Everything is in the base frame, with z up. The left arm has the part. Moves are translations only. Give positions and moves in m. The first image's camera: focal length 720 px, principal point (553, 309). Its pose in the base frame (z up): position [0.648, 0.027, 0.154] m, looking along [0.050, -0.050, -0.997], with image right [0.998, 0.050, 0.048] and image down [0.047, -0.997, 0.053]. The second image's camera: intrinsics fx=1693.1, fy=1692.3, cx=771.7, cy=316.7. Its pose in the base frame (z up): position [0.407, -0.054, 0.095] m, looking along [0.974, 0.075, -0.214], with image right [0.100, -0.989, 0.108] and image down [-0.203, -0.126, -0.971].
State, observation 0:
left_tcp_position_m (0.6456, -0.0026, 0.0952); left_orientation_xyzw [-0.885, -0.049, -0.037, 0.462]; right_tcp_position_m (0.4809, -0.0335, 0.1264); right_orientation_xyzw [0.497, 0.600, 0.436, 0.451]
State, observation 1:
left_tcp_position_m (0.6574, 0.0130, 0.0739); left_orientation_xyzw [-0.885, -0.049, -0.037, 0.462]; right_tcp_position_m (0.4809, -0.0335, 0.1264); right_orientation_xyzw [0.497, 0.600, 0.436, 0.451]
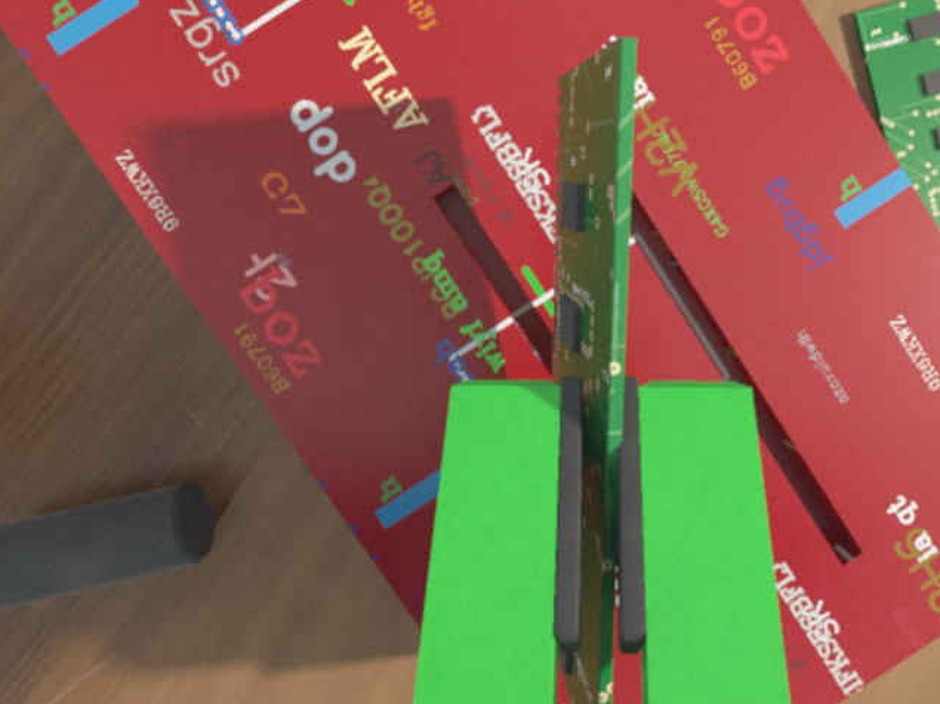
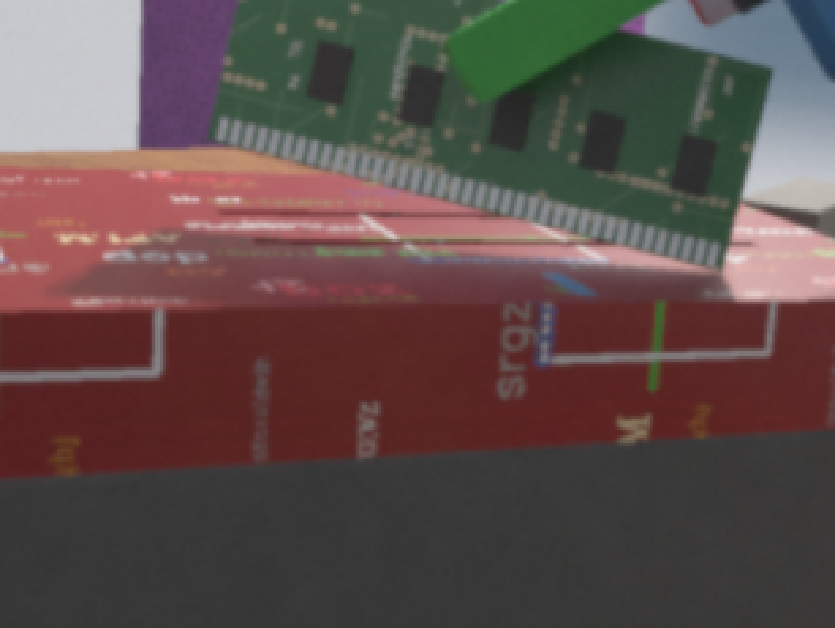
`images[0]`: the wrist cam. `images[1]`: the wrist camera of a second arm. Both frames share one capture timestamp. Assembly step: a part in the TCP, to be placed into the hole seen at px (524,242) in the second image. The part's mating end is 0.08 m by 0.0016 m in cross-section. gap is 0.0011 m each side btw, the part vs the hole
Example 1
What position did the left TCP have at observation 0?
(0.6456, -0.0026, 0.0952)
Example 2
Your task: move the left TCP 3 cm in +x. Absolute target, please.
(0.6874, 0.0130, 0.0739)
